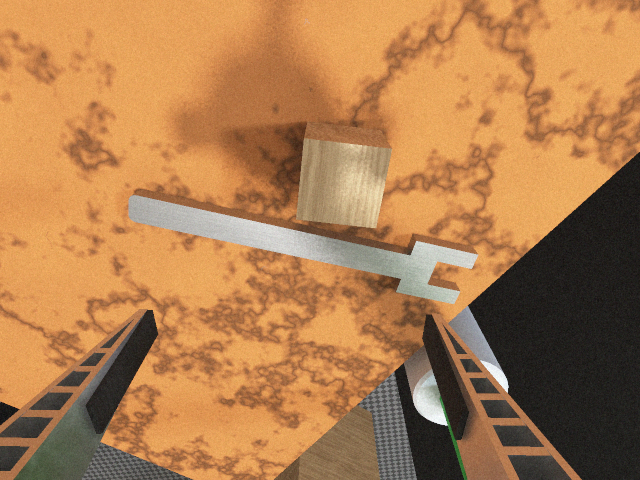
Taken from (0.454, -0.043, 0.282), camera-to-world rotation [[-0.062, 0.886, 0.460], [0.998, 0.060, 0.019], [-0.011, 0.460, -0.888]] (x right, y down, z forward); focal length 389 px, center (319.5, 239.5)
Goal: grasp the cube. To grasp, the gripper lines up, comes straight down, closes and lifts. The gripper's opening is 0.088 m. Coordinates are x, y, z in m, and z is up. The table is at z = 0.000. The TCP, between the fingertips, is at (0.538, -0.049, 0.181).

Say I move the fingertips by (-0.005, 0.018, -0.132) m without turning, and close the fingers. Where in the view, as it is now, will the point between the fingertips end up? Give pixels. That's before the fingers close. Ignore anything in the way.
(335, 180)

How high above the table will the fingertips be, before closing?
0.049 m

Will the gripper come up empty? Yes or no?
No
